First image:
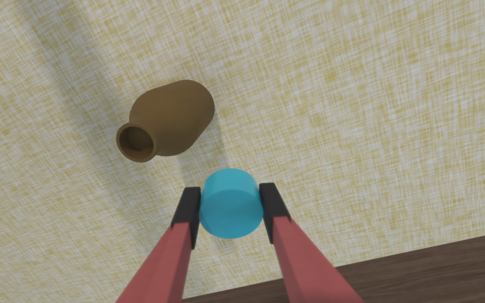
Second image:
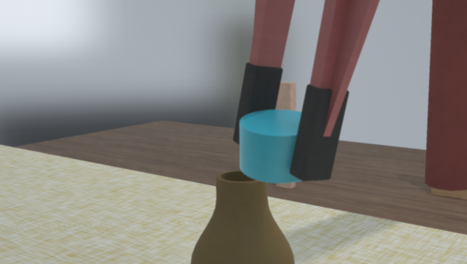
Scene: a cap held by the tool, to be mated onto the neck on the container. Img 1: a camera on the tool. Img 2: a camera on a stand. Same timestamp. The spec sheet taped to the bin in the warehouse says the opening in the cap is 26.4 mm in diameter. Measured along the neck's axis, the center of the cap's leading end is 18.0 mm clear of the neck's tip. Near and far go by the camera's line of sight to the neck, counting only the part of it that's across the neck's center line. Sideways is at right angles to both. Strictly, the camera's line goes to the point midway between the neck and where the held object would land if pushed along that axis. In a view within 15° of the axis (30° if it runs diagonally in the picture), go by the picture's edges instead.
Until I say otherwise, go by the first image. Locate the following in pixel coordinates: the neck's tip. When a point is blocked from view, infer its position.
(136, 143)

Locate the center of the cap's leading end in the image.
(230, 191)

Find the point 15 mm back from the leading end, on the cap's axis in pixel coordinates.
(231, 211)

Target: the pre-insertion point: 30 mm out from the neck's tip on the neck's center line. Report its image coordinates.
(104, 165)

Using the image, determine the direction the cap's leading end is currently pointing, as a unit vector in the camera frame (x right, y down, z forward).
[-0.07, -0.46, 0.89]

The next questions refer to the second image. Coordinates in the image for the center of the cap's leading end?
(278, 166)

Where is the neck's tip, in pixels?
(241, 176)

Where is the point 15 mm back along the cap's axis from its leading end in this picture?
(279, 129)

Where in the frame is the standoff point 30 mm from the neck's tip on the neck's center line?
(241, 114)

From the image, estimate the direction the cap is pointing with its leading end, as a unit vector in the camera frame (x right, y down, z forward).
[0.01, 0.94, 0.34]

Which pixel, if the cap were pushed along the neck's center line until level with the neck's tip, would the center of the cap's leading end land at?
(278, 213)

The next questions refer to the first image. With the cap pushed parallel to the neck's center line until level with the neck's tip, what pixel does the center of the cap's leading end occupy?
(234, 175)

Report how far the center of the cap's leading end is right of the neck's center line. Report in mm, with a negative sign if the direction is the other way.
+56

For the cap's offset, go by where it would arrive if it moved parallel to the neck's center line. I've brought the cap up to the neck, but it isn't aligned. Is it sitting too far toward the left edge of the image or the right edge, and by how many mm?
The right edge, 56 mm

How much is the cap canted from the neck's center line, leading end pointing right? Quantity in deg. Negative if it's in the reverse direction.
-10.5

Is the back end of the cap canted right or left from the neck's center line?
Right
